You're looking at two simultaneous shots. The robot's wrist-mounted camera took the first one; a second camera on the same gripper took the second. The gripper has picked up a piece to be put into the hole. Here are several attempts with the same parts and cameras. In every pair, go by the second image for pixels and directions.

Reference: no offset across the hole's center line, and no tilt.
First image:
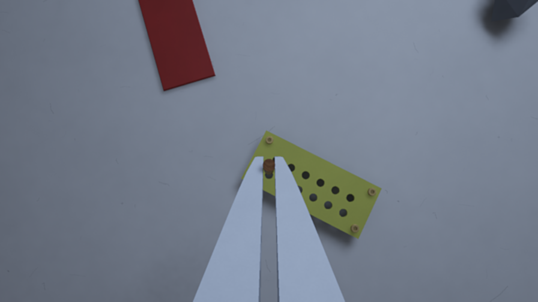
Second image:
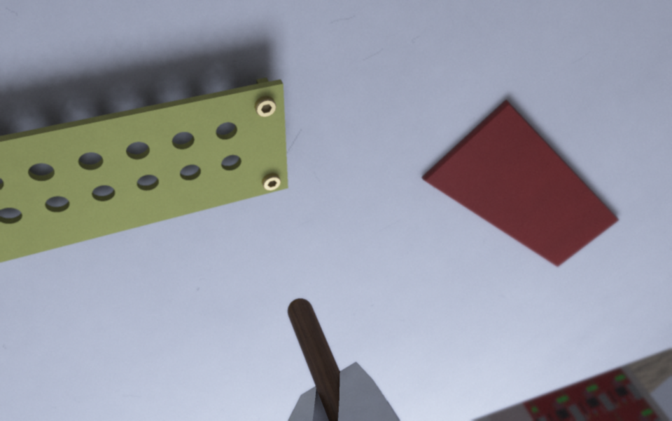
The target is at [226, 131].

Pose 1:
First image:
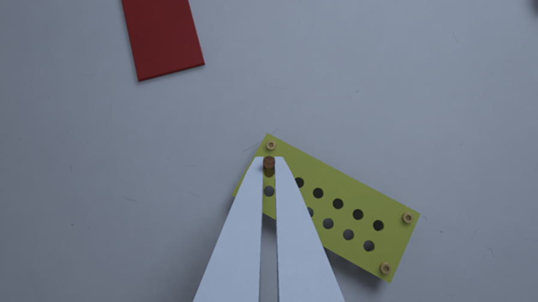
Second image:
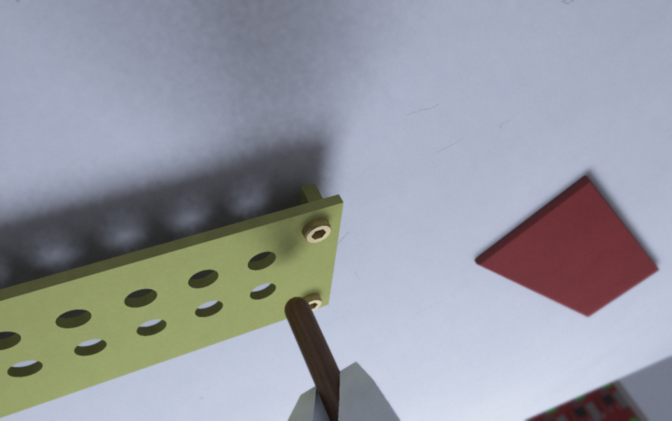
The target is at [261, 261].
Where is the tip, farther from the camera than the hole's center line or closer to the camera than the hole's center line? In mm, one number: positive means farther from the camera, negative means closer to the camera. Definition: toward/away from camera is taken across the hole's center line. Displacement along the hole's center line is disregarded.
8.4
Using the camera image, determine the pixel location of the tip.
[292, 299]
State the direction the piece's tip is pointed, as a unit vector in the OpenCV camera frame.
[-0.41, -0.74, 0.53]

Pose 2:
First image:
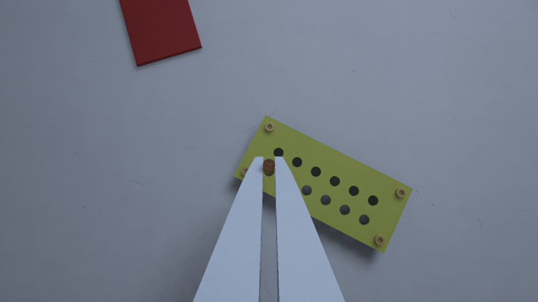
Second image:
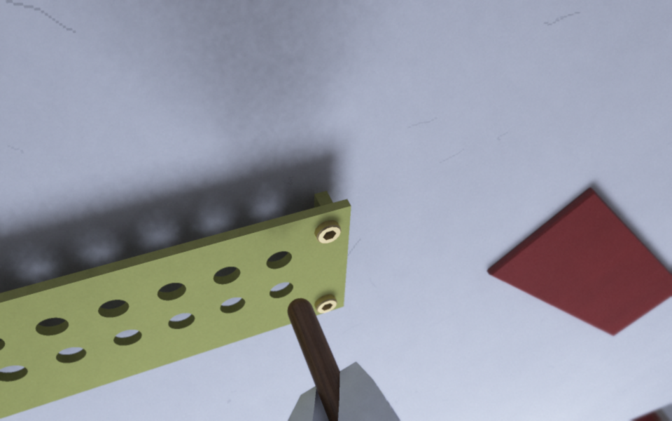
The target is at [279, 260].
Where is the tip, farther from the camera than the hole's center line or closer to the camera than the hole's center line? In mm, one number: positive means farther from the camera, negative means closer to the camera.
0.0
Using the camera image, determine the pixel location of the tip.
[296, 300]
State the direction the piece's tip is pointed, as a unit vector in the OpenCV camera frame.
[-0.37, -0.70, 0.61]
